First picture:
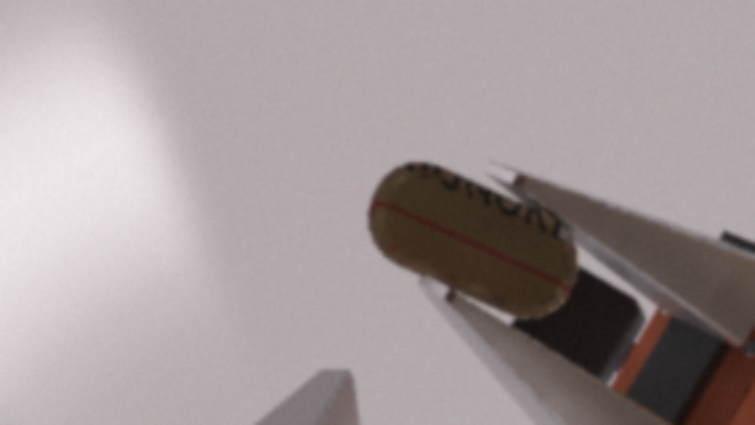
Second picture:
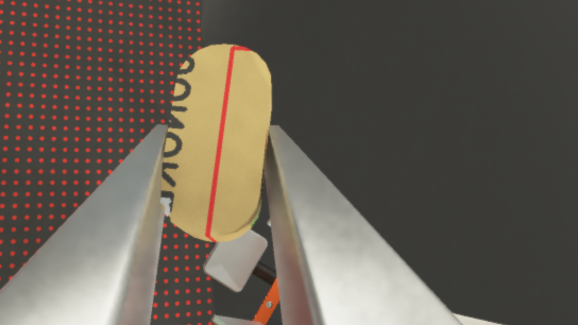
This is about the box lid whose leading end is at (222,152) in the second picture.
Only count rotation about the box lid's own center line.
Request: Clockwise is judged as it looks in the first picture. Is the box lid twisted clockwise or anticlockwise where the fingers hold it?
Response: Anticlockwise
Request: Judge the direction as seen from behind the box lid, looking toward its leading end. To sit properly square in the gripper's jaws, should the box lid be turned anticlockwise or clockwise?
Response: Anticlockwise
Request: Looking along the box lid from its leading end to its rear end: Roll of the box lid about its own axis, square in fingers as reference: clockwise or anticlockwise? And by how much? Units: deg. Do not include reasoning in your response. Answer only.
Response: 7.0 degrees anticlockwise
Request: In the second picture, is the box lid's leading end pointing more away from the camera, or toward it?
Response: Away
